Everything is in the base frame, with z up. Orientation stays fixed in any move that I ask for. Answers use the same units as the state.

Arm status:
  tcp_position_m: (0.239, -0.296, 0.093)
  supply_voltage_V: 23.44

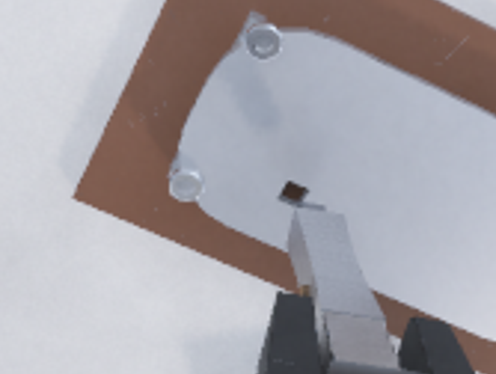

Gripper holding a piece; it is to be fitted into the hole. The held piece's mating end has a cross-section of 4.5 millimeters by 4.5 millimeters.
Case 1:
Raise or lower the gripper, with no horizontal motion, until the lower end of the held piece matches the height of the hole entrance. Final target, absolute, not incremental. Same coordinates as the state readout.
(0.239, -0.296, 0.085)
